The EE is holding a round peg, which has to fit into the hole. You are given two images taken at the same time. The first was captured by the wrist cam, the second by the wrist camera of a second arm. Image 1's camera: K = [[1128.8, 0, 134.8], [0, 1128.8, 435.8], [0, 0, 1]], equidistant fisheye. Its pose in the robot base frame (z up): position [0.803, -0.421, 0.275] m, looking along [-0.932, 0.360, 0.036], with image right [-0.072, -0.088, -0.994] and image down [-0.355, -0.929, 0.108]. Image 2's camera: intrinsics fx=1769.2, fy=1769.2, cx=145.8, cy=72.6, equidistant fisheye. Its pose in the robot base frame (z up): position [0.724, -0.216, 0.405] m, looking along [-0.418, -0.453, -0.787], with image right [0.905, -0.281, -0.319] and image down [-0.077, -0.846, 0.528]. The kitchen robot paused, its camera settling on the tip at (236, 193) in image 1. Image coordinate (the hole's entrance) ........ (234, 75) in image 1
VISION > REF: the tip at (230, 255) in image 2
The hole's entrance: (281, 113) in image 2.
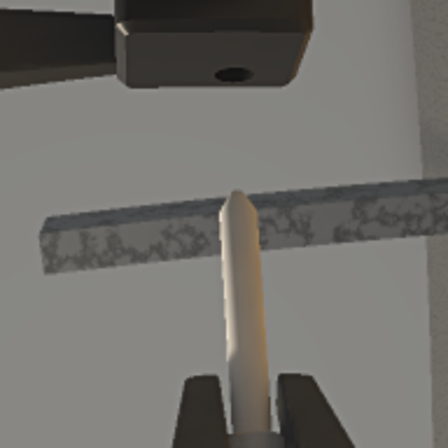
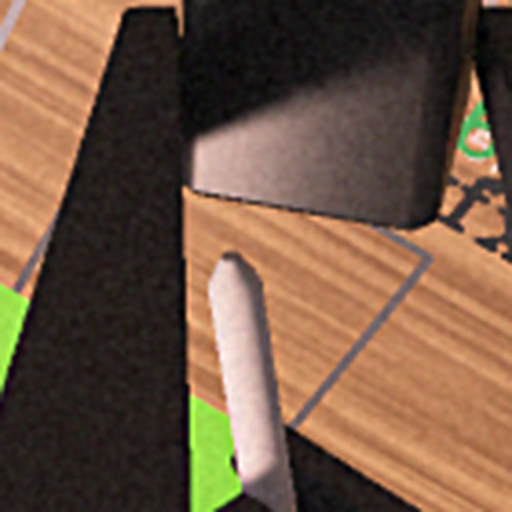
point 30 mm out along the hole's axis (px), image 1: (242, 254)
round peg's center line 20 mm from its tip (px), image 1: (244, 308)
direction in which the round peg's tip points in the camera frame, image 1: [-0.03, -0.97, 0.25]
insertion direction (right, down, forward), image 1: [-0.02, -1.00, 0.06]
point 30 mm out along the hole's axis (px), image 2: (263, 343)
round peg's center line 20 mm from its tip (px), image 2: (253, 400)
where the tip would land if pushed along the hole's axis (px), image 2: (239, 107)
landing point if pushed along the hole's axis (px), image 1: (231, 84)

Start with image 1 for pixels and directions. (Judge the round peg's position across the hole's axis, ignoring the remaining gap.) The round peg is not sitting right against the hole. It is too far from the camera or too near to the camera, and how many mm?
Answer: Too far from the camera, by 4 mm.

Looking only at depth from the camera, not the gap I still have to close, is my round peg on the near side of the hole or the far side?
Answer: It's on the far side.

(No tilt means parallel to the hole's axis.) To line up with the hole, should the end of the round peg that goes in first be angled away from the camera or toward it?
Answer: toward
